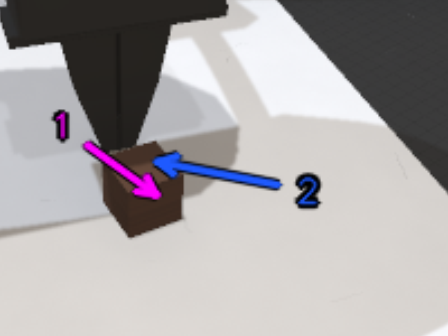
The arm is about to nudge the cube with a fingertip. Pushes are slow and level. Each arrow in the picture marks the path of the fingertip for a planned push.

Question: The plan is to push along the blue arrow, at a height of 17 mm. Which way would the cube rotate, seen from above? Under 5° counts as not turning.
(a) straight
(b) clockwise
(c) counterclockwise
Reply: c

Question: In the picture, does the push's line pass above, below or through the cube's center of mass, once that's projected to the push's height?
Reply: Above it

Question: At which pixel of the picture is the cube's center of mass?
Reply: (142, 188)

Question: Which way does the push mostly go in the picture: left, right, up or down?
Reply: left

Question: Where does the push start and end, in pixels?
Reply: From (277, 184) to (157, 161)
